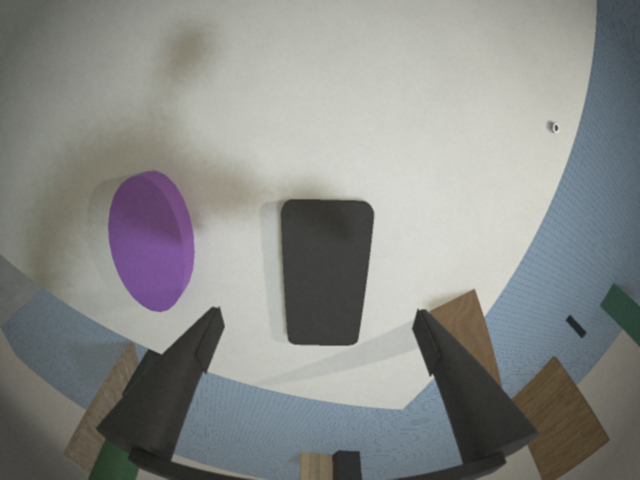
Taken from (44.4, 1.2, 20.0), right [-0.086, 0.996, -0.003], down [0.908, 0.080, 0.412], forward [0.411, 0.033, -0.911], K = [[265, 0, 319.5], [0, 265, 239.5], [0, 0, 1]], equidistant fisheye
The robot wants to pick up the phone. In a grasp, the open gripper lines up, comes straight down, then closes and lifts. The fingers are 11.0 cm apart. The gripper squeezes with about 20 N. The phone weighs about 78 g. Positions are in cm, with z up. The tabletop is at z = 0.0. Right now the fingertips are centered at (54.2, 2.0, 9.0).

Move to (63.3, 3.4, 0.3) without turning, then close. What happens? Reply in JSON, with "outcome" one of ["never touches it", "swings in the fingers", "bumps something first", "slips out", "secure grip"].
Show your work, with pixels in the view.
Open fingertips: (272, 329) and (379, 330)
Their height above the table: 0.3 cm
Way in: clear.
The fingers overlap it by 0.6 cm from their tips.
Width at the pads: 7.2 cm
Once gripped, the pads press on it head-on.
Weight: about 78 g
Center of mass: (325, 283), 5.9 cm horizontally from the middle of where it's gripped
The pads can hold that.
Answer: {"outcome": "secure grip"}
